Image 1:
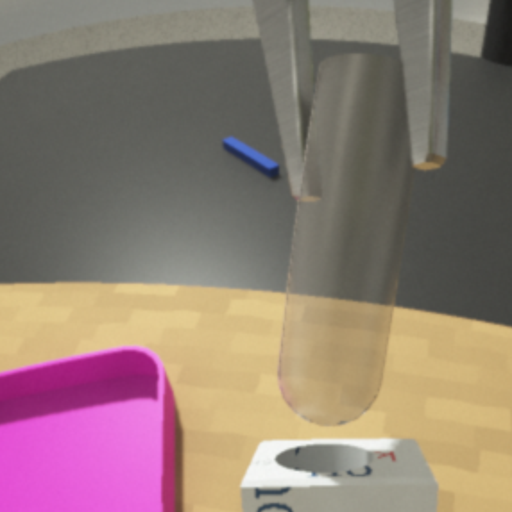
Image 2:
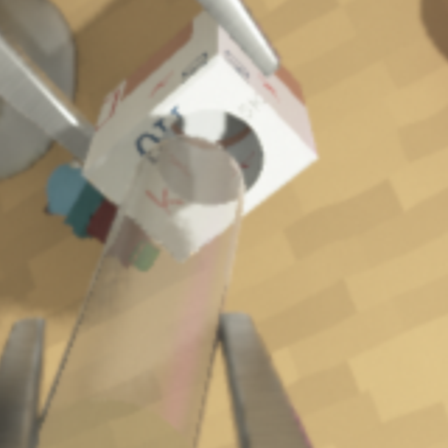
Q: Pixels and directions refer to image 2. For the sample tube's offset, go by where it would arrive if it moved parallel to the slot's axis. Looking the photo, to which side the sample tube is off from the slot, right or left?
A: Left

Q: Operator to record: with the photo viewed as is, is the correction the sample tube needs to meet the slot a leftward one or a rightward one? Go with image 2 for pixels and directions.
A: Rightward

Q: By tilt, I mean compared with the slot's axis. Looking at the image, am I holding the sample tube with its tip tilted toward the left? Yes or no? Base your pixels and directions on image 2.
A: No

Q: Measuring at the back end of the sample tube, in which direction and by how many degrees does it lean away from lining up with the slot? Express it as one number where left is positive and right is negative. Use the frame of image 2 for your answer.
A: +7°

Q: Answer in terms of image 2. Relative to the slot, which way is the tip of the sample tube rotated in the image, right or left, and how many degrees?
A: Right, 7 degrees

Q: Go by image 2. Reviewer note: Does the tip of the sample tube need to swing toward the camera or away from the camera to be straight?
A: The tip needs to swing 5° away from the camera.

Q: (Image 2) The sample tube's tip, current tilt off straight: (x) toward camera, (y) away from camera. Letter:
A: x

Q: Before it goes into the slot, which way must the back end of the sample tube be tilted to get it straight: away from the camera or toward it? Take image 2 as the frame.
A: The back end must be tilted 5° toward the camera.

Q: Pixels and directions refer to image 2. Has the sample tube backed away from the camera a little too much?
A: No

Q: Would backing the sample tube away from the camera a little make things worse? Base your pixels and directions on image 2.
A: No

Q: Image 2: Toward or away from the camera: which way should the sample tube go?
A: Away from the camera
